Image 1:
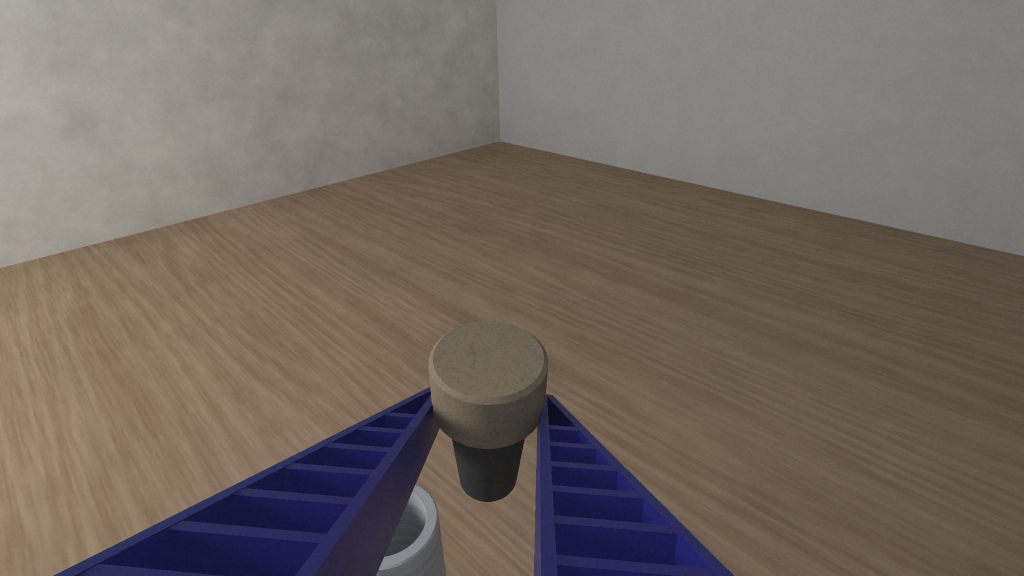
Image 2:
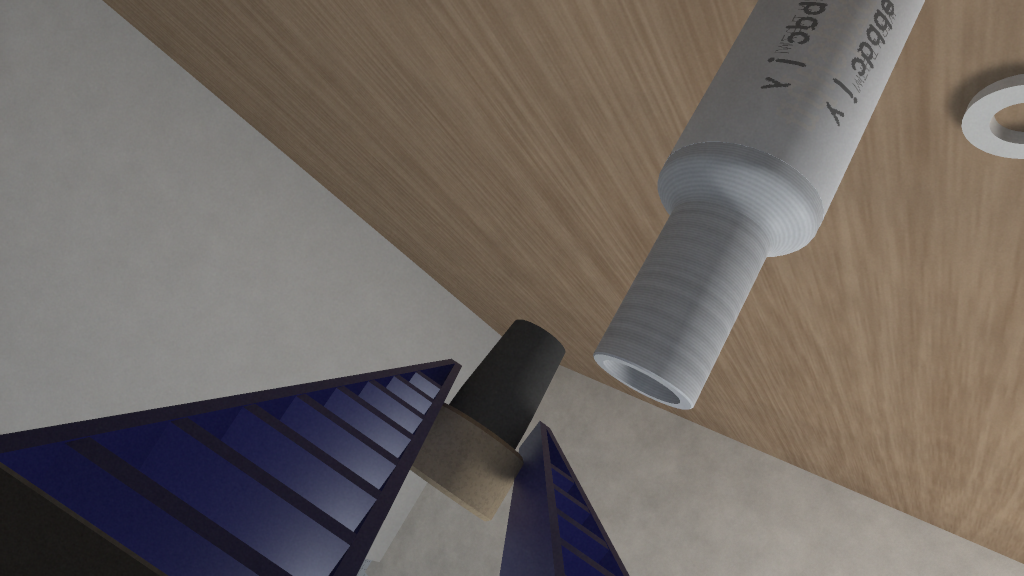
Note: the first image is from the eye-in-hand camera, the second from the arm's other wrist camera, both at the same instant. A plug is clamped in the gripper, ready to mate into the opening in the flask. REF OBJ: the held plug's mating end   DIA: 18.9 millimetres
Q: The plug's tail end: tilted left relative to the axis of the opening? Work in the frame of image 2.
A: yes
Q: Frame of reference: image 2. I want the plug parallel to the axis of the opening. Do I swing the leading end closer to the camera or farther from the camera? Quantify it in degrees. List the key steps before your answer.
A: If it were straight, the plug would be seen about 79° from end-on
It's seen about 72° from end-on
Its tail end leans 79 - 72 = 7° closer to the camera, so its leading end points farther from the camera
Final answer: 7° closer
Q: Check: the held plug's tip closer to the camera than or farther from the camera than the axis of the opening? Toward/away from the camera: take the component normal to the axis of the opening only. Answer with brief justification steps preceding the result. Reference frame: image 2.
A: Image 2: leading end at [539, 337], opening at [640, 382]
Image 1: leading end at [488, 475], opening at [387, 520]
Let g be the gap along the axis, d the offset away from image 2's camera, and s the offset to the right in image 2
s ≈ -26.5 mm
In image 2 it looks 2.2 mm out along the axis: 0.98 g + 0.2 d + 0.02 s = 2.2
In image 1 it looks 3.0 mm out along the axis: 0.63 g + 0.76 d + 0.16 s = 3.0
Solving: g = 1.0 mm, d = 8.7 mm
Final answer: farther
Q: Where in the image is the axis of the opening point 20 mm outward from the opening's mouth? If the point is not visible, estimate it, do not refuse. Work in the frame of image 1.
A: [375, 463]
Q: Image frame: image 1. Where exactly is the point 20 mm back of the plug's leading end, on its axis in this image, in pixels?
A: [488, 426]
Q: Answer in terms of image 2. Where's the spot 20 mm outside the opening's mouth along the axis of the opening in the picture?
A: [600, 459]
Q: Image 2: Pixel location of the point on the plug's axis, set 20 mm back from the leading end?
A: [497, 403]
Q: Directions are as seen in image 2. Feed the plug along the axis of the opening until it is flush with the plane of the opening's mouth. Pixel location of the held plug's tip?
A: [541, 333]
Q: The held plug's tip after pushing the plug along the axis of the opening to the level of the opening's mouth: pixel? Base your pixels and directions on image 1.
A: [488, 478]
